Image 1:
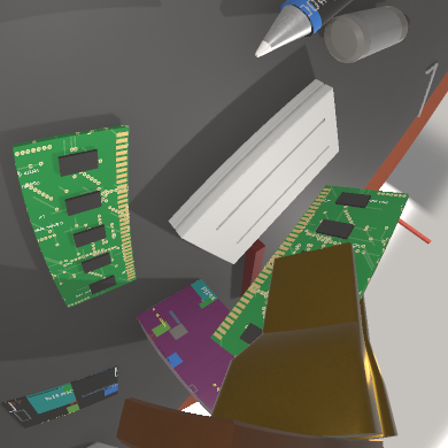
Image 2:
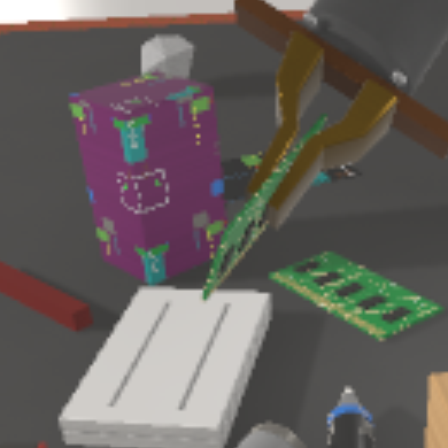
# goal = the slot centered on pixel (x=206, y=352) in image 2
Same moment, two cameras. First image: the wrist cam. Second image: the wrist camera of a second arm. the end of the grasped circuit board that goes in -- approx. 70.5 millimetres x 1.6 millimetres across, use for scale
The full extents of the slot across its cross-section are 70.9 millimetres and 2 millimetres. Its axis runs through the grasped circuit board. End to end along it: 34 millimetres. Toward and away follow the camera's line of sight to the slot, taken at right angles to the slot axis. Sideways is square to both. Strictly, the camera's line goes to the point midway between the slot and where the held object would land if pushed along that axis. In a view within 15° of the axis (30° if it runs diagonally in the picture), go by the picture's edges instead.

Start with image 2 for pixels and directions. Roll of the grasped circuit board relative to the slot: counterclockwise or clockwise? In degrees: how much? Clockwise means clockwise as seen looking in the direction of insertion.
Clockwise, 15°

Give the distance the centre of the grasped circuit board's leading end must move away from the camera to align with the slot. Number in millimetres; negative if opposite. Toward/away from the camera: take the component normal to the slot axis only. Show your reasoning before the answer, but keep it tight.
Image 2: leading end at (252, 240), slot at (206, 352)
Image 1: leading end at (275, 254), slot at (272, 171)
Let g be the gap along the axis, d the offset away from image 2's camera, and s the offset to the right in image 2
s ≈ 20.5 mm
In image 2 it looks 37.1 mm out along the axis: 0.85 g + 0.52 d - 0.02 s = 37.1
In image 1 it looks 21.5 mm across the axis (down is positive): 1.0 d + 0.05 s = 21.5
Solving: g = 31.6 mm, d = 20.5 mm
Final answer: -20.5

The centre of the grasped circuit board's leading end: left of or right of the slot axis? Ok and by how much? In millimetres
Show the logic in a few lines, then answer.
Leading end at (252, 240), slot at (206, 352)
Gap along the axis ≈ 31.5 mm
Pushed straight in, it lands at (258, 318)
Its miss has a component of 55.8 px right
Scale that way ≈ 2.73 px/mm
Offset = 55.8 / 2.73 = 20.4 mm
Final answer: Right, 20.4 mm

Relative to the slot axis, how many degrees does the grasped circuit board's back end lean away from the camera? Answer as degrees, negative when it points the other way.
-25

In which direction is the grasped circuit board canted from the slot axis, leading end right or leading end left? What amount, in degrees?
Left, 17°
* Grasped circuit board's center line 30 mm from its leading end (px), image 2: (275, 178)
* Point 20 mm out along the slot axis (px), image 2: (199, 302)
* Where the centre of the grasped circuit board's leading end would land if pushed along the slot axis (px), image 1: (219, 199)
